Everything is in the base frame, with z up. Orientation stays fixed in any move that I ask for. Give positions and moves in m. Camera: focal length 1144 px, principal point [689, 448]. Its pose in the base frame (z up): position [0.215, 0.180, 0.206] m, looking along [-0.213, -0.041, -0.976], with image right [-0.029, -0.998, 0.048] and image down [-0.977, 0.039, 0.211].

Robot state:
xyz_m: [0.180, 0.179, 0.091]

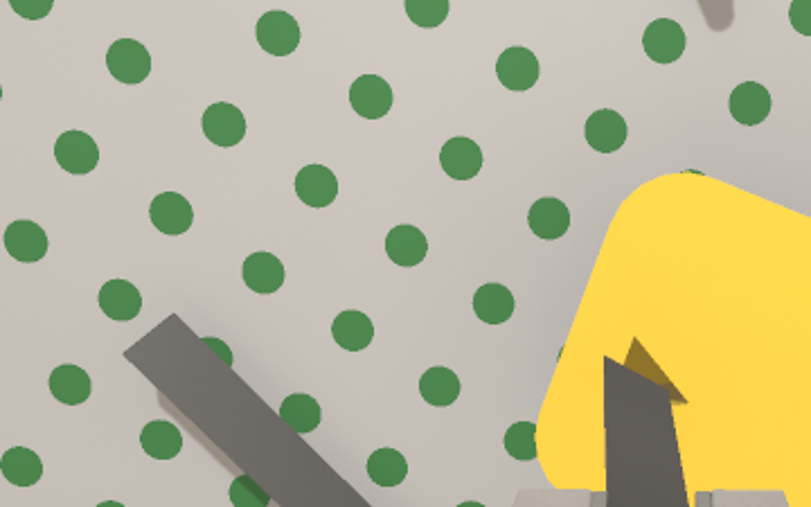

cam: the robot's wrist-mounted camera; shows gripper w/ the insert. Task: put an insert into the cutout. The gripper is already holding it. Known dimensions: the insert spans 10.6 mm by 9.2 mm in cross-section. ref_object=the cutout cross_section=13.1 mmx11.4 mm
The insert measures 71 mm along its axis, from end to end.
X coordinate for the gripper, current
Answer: 0.180
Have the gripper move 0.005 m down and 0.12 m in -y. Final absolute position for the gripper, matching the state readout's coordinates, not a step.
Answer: [0.180, 0.059, 0.086]
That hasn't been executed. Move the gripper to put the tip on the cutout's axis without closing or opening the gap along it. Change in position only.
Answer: [-0.001, -0.002, 0.000]
